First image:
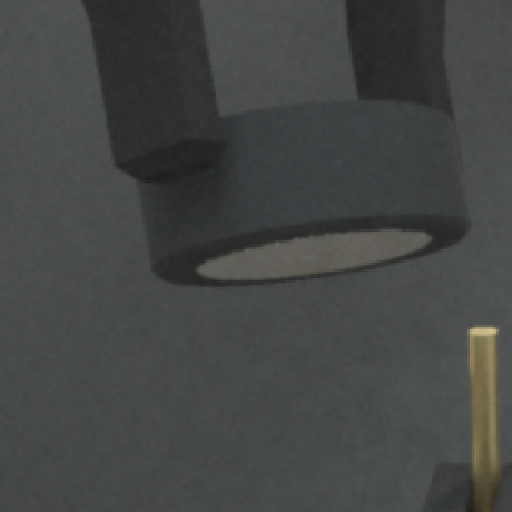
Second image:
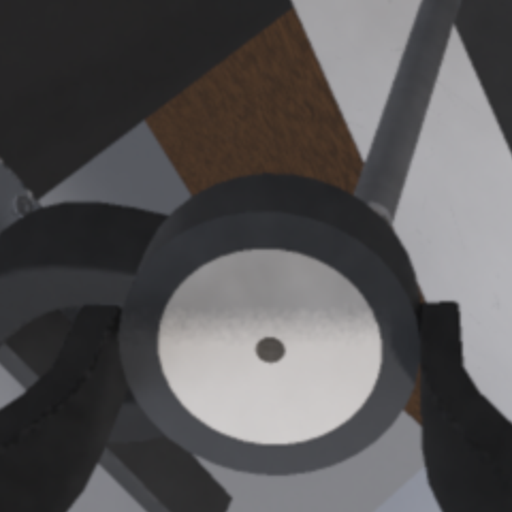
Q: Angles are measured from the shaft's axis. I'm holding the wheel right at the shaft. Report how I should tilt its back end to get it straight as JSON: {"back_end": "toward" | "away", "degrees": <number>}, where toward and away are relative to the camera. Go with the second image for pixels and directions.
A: {"back_end": "away", "degrees": 21}
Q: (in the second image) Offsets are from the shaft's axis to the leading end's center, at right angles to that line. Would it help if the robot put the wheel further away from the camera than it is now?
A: Yes
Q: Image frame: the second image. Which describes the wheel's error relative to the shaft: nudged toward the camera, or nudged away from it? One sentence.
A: It's nudged toward the camera.
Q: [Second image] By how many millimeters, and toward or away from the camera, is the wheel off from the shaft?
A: 21.4 mm toward the camera.
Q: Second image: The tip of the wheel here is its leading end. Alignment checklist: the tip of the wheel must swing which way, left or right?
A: right
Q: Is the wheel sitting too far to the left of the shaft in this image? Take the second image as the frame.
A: Yes
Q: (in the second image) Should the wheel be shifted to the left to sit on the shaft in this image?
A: No
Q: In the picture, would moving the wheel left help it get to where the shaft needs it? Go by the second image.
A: No
